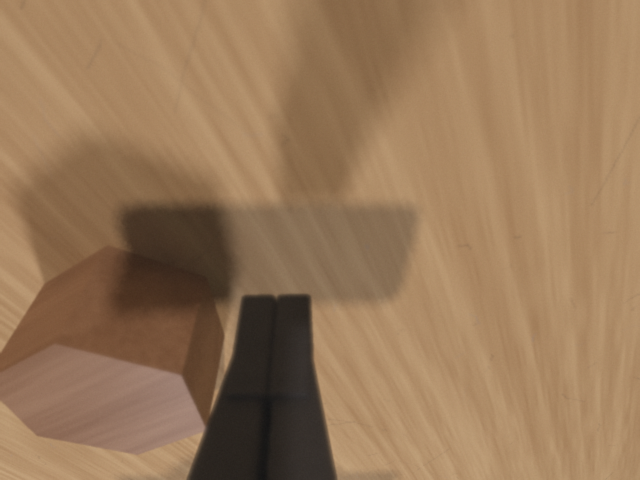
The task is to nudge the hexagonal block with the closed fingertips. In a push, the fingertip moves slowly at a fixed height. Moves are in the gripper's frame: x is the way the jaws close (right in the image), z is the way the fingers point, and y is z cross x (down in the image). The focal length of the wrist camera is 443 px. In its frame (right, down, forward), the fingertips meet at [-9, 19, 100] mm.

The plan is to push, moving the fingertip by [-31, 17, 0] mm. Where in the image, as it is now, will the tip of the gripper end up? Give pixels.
[162, 367]

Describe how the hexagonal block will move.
It slides along with almost no turn.

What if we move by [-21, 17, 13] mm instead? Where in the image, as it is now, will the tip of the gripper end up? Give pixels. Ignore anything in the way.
[208, 326]

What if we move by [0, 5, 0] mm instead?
[281, 335]

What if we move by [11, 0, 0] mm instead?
[327, 322]
